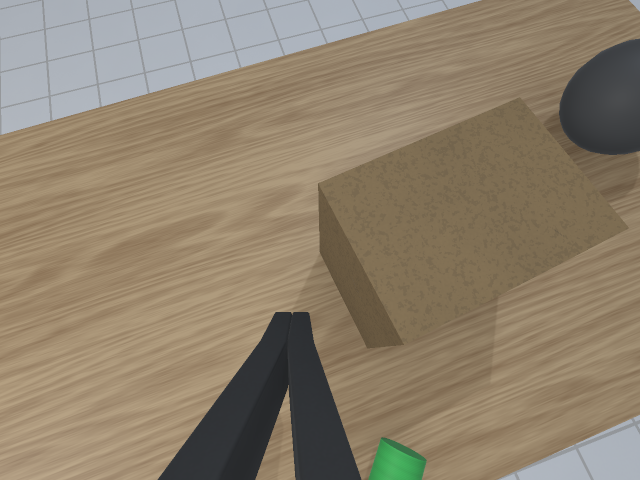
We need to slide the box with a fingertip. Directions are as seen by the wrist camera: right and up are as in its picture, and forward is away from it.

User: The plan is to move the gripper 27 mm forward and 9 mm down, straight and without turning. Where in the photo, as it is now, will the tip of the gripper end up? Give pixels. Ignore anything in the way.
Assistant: [298, 338]

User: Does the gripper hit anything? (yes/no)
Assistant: no
